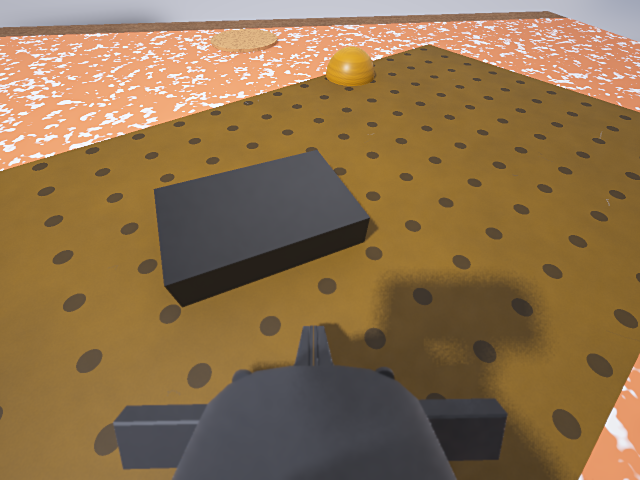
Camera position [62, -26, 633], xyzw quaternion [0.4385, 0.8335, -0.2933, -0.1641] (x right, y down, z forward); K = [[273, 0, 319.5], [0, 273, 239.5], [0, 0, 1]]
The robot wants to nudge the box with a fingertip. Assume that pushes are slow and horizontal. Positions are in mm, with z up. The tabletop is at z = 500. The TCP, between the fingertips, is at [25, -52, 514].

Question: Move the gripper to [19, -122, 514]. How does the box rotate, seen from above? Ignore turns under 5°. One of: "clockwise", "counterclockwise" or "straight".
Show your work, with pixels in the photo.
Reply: The push goes from [313, 329] to [214, 250].
In the photo, it goes mostly left.
The center of mass is at [260, 216]. Projected to the push's height, it's at [259, 212].
The push's line passes below the center of mass.
Pushing left, below the center of mass, turns it clockwise.
Answer: clockwise

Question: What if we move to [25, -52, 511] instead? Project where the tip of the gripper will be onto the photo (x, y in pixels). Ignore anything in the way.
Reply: [313, 331]

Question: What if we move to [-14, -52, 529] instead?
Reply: [360, 252]
